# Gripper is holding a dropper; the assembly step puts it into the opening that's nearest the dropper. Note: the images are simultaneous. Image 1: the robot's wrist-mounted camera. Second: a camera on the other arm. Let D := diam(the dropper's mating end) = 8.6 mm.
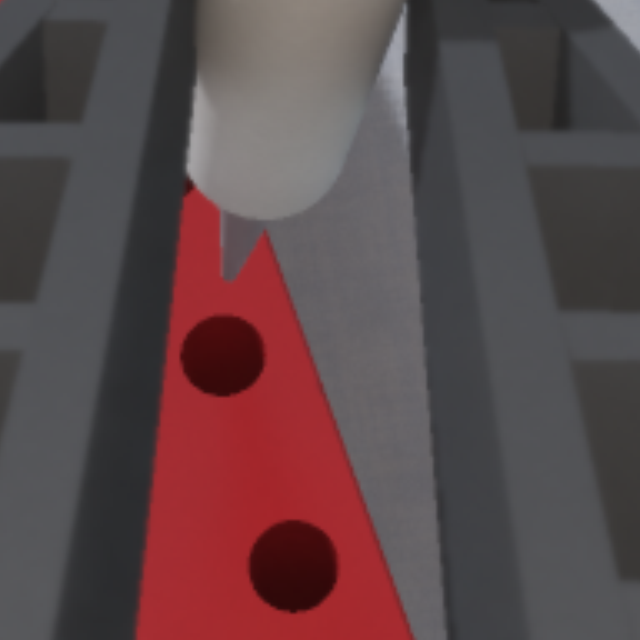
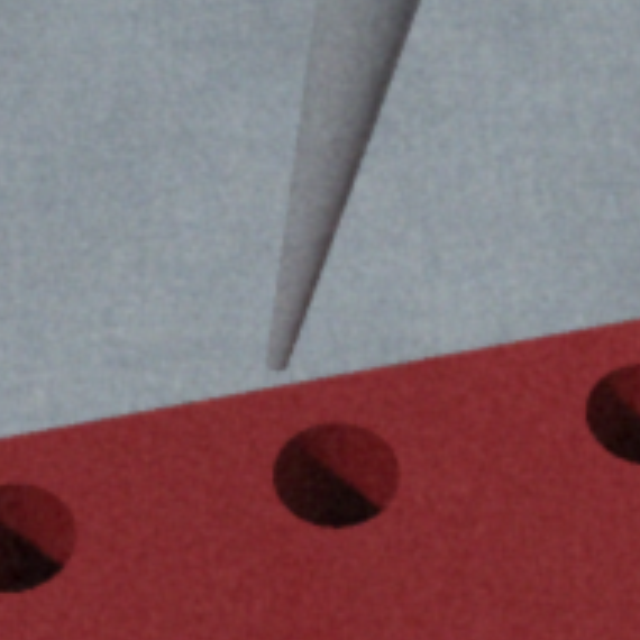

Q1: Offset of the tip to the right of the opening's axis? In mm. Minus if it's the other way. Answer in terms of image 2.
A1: -5
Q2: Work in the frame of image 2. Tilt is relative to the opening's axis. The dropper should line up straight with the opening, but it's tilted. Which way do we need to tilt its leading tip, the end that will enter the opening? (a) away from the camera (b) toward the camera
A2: a
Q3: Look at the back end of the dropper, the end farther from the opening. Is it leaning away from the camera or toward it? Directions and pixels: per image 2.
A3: Away
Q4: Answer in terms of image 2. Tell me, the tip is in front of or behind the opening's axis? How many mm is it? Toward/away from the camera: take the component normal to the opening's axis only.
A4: Behind, 1 mm
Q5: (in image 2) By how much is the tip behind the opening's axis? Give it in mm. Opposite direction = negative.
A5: 1
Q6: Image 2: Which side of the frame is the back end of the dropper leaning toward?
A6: Right
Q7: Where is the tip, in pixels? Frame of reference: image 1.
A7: (229, 274)
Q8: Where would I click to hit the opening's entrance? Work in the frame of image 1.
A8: (223, 355)
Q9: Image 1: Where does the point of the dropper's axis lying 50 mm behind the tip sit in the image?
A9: (262, 141)
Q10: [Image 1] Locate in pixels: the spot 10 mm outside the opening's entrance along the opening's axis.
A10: (220, 323)
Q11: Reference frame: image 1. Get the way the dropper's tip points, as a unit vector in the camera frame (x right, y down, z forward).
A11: [-0.09, 0.41, 0.91]
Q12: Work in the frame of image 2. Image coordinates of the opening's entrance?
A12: (336, 474)
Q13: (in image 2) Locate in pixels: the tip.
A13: (276, 362)
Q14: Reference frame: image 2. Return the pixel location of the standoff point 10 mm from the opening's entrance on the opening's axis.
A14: (337, 400)
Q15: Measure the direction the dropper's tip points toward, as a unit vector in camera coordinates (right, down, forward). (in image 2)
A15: [-0.20, 0.73, 0.66]
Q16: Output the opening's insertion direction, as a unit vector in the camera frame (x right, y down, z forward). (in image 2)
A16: [-0.03, 0.69, 0.72]
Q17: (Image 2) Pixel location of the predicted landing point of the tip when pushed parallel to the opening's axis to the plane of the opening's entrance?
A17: (278, 459)
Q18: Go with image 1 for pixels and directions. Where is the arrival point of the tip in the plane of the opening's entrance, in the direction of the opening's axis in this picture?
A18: (232, 317)
